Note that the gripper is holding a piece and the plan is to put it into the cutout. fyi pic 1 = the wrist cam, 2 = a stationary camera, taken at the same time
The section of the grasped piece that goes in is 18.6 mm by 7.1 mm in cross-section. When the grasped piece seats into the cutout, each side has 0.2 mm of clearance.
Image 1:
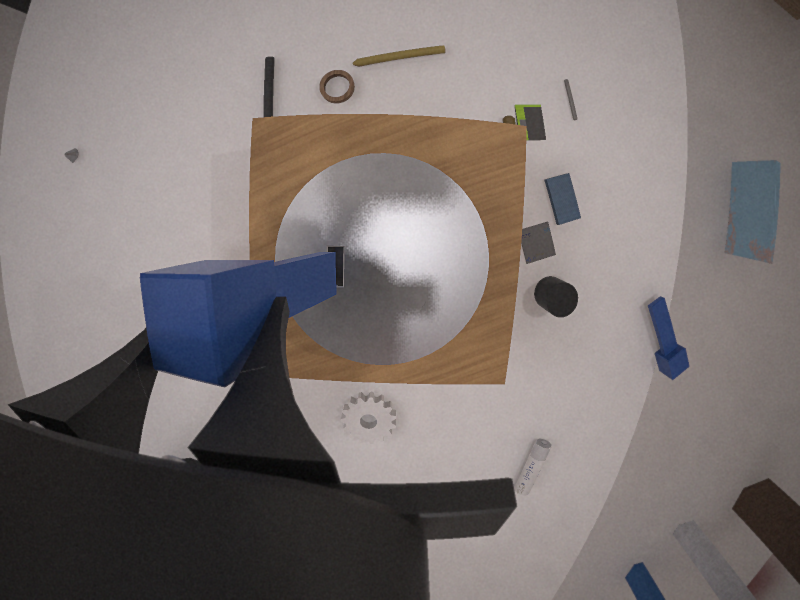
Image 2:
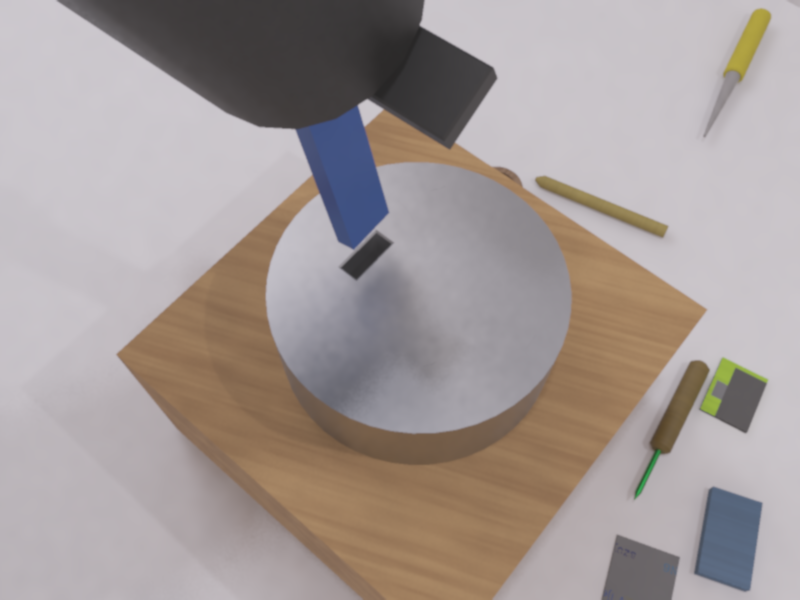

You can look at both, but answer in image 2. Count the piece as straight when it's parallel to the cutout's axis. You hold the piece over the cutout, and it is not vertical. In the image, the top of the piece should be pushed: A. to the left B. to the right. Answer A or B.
B
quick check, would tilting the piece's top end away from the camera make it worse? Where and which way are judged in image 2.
yes
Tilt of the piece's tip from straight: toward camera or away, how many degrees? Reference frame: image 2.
Toward, 11°
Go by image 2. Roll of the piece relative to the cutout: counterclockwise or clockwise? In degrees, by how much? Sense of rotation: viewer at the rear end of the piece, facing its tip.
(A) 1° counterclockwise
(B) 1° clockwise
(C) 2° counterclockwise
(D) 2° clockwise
C
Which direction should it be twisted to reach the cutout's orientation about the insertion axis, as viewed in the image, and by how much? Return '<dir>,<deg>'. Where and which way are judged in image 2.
clockwise,2
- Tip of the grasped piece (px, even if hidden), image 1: (329, 272)
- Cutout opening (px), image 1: (335, 266)
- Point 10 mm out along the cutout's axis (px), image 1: (331, 270)
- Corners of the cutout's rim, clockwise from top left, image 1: (327, 247), (343, 247), (342, 286), (327, 285)
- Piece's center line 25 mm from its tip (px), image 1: (301, 282)
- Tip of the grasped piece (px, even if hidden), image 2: (364, 228)
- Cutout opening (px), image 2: (366, 254)
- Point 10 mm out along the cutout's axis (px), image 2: (365, 239)
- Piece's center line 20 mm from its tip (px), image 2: (350, 186)
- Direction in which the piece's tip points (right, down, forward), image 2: [0.19, 0.59, 0.78]
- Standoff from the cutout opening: 17.3 mm
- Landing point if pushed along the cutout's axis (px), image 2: (366, 255)
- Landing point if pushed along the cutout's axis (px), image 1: (335, 266)
